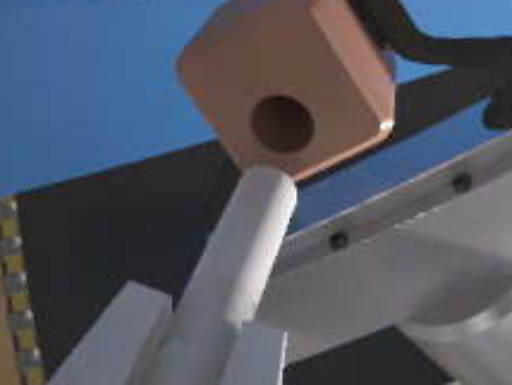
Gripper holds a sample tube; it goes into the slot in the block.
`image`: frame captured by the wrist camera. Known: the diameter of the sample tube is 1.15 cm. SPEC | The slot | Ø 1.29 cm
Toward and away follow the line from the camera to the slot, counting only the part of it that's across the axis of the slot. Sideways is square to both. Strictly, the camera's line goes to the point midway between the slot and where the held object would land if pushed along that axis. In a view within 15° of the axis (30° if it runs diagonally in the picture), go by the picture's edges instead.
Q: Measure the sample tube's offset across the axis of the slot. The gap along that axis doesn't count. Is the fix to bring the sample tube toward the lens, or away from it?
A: Toward the lens, 10.9 mm.
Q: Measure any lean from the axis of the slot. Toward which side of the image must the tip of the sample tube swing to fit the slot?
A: Left
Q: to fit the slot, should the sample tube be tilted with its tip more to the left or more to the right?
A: left
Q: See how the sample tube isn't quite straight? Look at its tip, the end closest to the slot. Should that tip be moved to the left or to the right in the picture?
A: Left
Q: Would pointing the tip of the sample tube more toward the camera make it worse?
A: Yes
